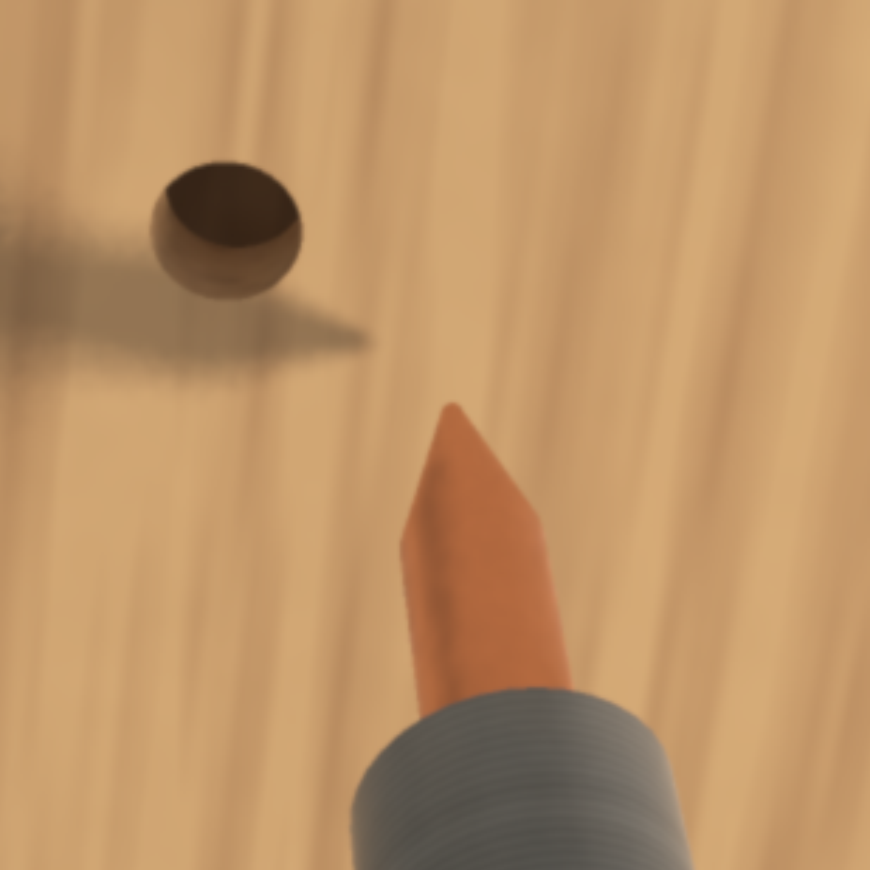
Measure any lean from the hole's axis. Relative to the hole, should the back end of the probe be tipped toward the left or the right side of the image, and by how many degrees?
Toward the left side, 7 degrees

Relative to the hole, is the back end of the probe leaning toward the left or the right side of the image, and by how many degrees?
Toward the right side, 7 degrees

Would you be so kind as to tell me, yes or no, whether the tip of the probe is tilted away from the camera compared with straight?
No

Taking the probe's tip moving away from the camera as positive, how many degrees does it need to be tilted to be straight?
11°

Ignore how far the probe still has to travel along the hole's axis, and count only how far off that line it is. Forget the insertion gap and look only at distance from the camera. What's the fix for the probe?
Move it toward the camera.

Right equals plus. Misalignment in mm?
10 mm
